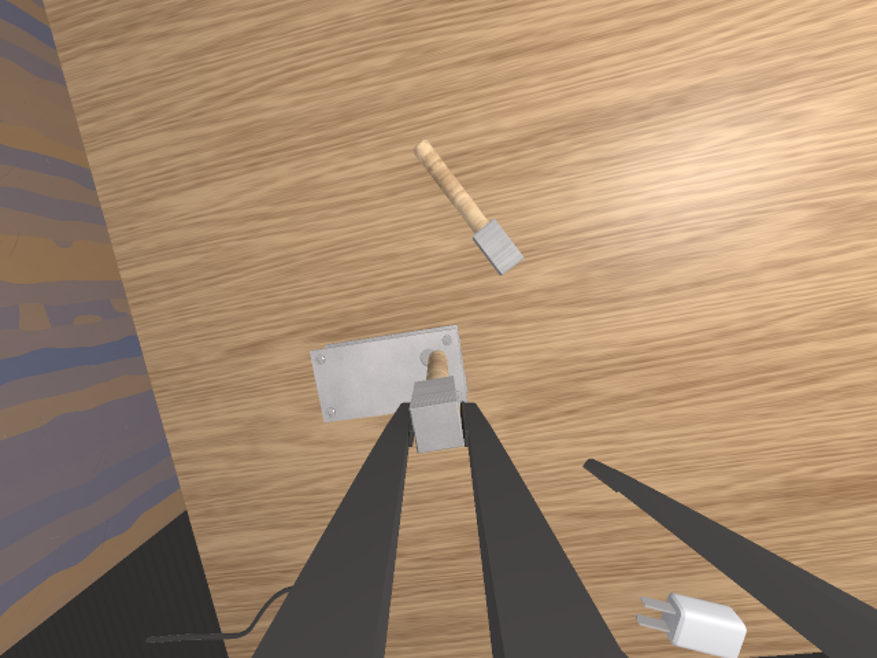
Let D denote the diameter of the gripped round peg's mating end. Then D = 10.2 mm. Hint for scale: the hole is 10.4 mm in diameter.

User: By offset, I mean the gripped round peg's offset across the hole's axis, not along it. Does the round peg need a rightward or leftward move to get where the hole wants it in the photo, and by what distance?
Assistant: Leftward, 5 mm

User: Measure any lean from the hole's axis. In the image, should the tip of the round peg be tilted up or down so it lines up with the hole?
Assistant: down

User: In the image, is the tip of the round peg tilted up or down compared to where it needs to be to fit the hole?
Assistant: up

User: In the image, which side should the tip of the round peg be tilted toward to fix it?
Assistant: Right
